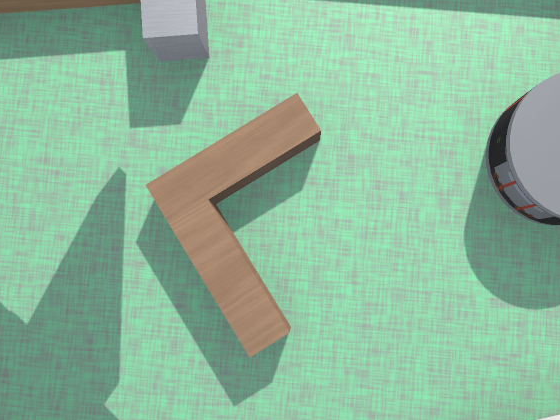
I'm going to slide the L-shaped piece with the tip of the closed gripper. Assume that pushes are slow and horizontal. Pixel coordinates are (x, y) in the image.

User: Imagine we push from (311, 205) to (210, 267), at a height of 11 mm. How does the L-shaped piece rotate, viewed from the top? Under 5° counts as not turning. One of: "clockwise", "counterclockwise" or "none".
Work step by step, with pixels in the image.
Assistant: In the image, it goes mostly left.
The center of mass is at (234, 214).
The push's line passes below the center of mass.
Pushing left, below the center of mass, turns it clockwise.
Answer: clockwise
